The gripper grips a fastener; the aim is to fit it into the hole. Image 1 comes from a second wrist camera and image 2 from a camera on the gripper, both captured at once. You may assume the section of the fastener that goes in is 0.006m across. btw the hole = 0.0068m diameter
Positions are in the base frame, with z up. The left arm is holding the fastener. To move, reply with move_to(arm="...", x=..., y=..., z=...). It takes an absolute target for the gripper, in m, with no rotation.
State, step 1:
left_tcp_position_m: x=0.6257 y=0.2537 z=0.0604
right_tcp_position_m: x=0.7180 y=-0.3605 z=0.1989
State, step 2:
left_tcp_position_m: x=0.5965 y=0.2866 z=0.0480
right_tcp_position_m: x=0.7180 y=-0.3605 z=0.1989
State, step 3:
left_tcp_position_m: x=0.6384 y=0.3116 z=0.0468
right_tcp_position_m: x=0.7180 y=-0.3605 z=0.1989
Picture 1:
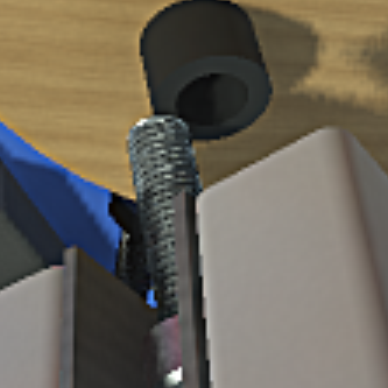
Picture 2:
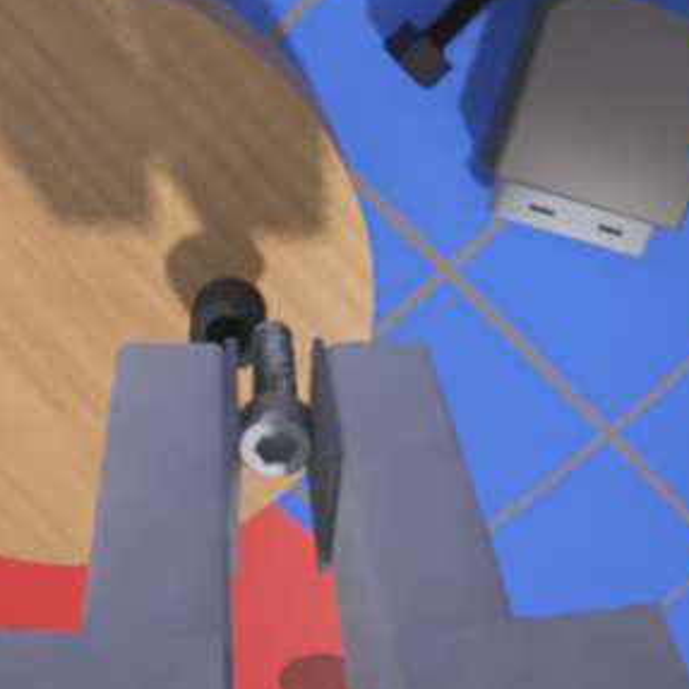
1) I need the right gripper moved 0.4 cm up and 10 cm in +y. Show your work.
Now at x=0.7180 y=-0.3605 z=0.1989
Move by x=0.0000 y=0.1000 z=0.0040
x: 0.7180 + 0.0000 = 0.7180
y: -0.3605 + 0.1000 = -0.2605
z: 0.1989 + 0.0040 = 0.2029
So: move_to(arm="right", x=0.7180, y=-0.2605, z=0.2029)
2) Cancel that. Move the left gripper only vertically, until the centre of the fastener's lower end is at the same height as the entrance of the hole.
move_to(arm="left", x=0.6384, y=0.3116, z=0.0466)
